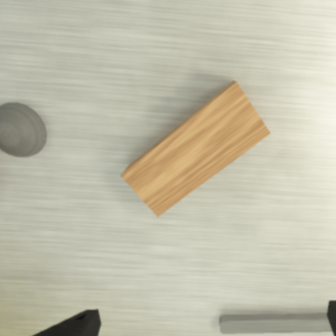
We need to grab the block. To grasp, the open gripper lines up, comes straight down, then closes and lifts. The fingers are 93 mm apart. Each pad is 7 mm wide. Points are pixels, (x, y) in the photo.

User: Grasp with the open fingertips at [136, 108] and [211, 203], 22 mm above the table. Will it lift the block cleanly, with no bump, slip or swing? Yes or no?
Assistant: Yes
